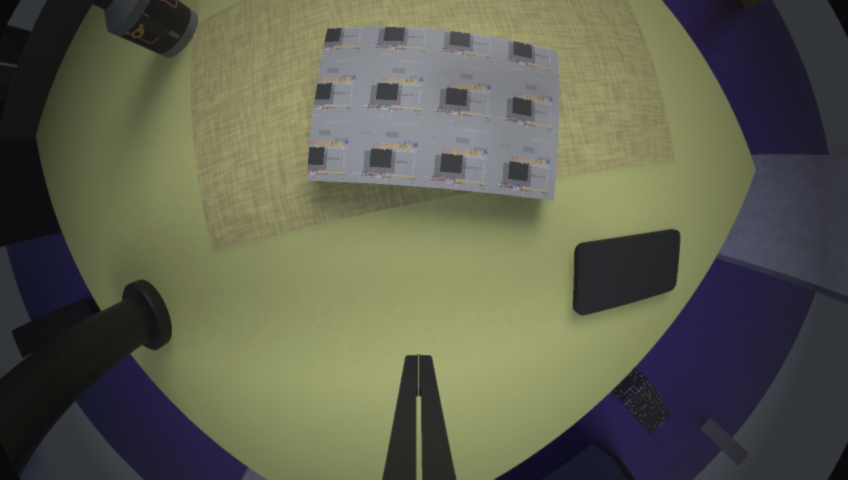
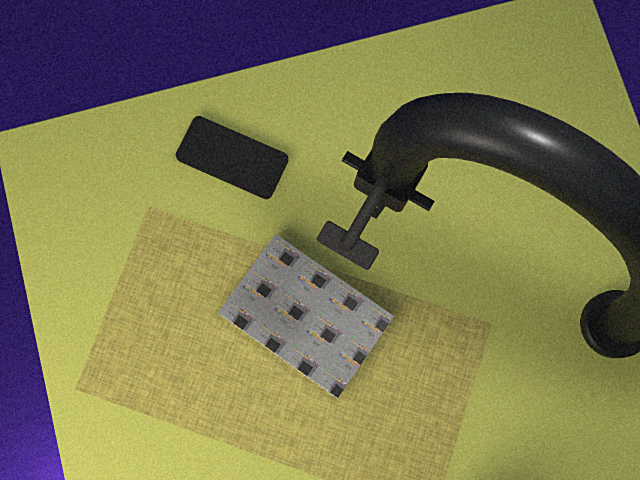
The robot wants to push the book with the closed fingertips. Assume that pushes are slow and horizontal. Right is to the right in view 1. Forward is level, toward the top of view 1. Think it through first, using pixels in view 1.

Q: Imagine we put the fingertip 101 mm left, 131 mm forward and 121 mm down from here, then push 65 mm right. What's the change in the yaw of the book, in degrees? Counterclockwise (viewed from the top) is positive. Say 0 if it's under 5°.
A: Center of mass: (438, 106)
Path: (296, 118) to (372, 111)
Looking along the push, its line passes 3 mm right of the center of mass.
That leaves almost no lever to turn it.
Answer: 0
